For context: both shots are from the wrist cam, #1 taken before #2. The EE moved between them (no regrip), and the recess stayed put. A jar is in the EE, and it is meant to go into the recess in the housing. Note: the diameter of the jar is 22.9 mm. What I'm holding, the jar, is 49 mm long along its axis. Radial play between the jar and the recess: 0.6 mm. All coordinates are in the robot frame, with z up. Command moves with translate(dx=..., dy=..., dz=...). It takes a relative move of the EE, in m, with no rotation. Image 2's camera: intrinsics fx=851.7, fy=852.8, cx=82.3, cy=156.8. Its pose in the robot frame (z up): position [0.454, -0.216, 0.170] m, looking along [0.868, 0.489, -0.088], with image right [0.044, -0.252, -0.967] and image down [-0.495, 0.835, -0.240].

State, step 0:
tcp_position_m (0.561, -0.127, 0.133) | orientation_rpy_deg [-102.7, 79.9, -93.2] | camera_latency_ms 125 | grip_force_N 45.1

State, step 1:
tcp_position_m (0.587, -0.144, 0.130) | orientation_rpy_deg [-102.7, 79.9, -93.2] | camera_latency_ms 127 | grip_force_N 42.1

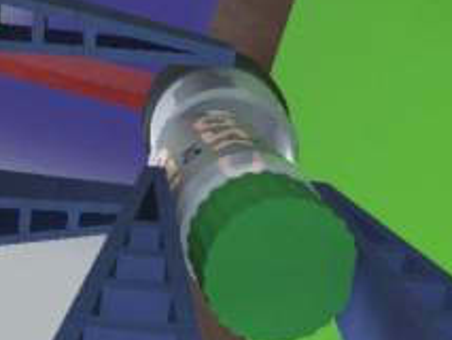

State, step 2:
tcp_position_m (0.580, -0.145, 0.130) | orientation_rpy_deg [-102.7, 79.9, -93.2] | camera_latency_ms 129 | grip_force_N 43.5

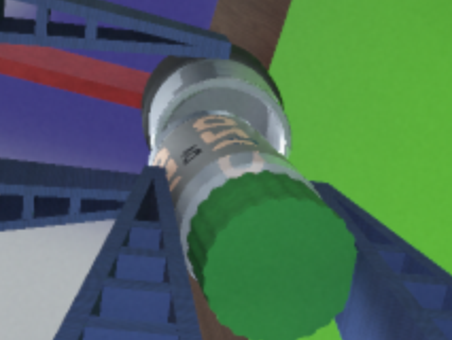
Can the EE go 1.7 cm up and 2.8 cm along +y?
translate(dx=0.000, dy=0.028, dz=0.017)
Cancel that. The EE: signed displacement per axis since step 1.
(-0.007, -0.001, 0.000)
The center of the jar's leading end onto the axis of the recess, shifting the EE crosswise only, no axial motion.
translate(dx=0.000, dy=-0.001, dz=-0.004)
